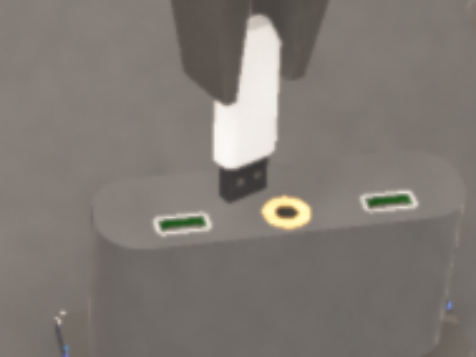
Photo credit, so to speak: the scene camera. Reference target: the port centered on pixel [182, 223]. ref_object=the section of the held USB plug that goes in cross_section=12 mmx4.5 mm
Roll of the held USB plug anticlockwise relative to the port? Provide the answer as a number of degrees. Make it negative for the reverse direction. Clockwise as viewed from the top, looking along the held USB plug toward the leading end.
+22.8

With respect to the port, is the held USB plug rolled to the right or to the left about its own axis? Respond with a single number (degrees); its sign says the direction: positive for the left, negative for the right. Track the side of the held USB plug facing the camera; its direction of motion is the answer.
-22.8

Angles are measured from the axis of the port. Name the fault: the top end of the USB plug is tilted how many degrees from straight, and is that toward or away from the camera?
2.2 degrees away from the camera

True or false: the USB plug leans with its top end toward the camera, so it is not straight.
False

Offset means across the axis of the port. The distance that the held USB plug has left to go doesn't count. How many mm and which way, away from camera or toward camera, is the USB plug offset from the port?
8 mm toward the camera.

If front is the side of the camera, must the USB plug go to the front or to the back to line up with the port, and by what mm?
To the back, 8 mm.

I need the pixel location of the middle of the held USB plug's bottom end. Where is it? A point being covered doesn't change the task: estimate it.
(242, 192)

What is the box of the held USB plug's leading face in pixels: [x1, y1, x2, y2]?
[218, 180, 266, 205]

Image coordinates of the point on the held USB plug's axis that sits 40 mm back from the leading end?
(248, 57)

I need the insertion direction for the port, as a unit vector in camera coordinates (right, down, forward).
[-0.03, 0.73, 0.69]

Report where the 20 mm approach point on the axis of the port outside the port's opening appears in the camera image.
(185, 163)

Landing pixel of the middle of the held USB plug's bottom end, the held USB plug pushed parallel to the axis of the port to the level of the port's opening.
(238, 246)

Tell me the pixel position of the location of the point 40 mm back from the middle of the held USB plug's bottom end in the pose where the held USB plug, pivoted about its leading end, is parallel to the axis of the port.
(253, 61)

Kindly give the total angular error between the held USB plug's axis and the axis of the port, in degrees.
3.0°
